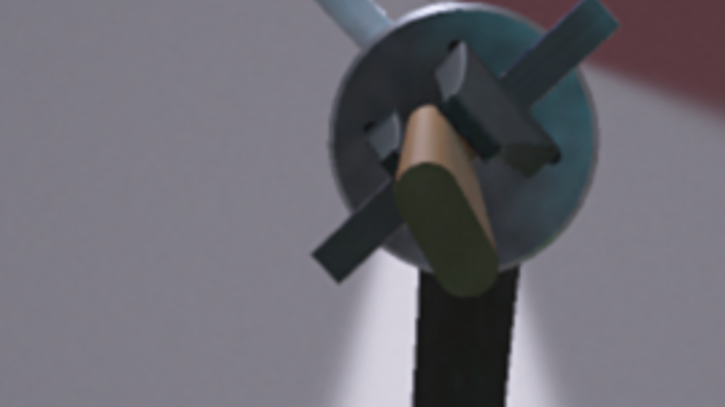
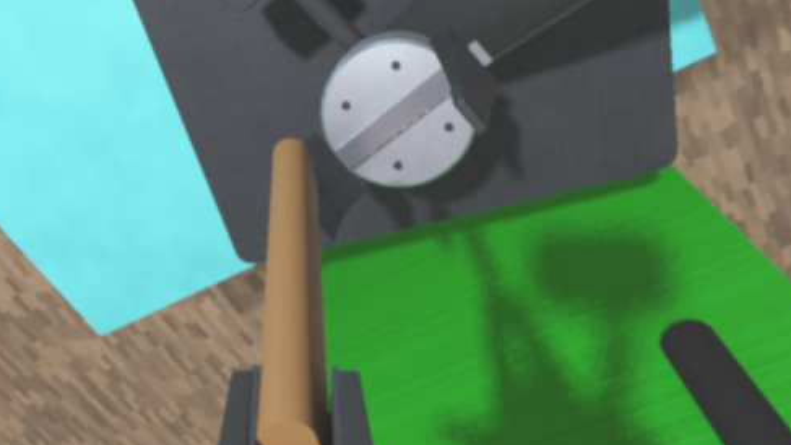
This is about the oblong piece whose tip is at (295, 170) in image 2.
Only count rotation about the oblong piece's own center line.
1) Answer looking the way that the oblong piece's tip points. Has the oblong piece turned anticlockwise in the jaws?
Yes

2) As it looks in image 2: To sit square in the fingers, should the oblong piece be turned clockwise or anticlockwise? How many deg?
Clockwise, 14°

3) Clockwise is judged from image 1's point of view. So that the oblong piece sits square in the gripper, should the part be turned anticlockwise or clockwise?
Anticlockwise
